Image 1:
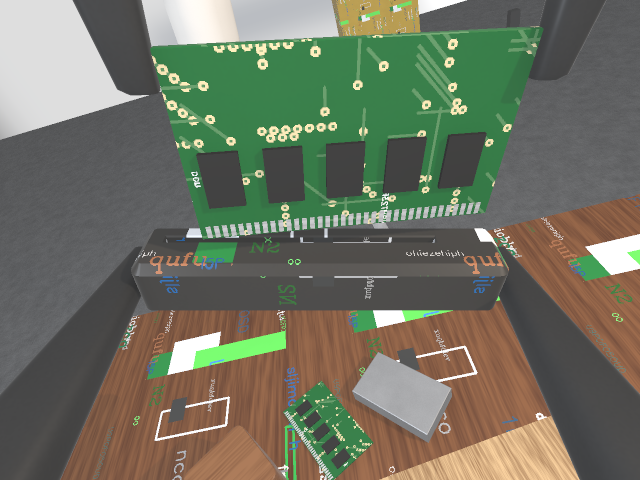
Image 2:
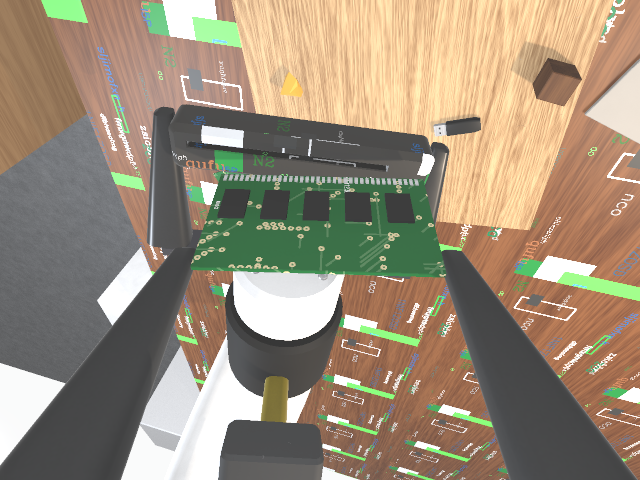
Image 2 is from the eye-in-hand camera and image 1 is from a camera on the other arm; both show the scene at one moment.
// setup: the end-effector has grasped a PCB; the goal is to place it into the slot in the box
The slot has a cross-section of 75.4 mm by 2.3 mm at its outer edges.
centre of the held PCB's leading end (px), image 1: (347, 224)
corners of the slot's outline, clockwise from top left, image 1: (170, 236), (430, 236), (432, 241), (167, 241)
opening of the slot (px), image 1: (300, 239)
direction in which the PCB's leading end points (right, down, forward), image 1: [0.02, 0.76, 0.65]

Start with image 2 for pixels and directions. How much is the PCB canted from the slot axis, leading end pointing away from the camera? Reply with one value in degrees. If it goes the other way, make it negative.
-1

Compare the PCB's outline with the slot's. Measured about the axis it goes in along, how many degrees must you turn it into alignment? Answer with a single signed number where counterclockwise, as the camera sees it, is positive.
-7 degrees

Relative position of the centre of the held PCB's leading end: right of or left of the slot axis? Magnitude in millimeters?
12.7 mm right

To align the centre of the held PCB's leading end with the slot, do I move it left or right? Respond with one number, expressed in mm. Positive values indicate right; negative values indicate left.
-12.7
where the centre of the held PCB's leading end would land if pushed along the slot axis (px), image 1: (346, 245)

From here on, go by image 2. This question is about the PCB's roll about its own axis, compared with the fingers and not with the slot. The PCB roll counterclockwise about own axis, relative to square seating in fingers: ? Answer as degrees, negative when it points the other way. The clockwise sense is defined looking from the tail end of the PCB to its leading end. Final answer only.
0
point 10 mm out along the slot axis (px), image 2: (287, 172)

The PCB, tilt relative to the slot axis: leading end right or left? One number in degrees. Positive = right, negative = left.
1
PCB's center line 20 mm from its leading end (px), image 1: (350, 156)
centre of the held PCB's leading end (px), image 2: (321, 177)
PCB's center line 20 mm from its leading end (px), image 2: (320, 214)

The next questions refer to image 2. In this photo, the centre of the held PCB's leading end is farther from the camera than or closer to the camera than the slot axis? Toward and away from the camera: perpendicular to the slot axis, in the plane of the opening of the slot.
farther

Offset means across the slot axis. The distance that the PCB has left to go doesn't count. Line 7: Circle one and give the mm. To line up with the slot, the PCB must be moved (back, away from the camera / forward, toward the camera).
Forward, toward the camera, 3.3 mm
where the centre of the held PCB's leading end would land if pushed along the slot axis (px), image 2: (322, 166)
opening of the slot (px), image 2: (289, 156)
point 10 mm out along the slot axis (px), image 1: (298, 209)
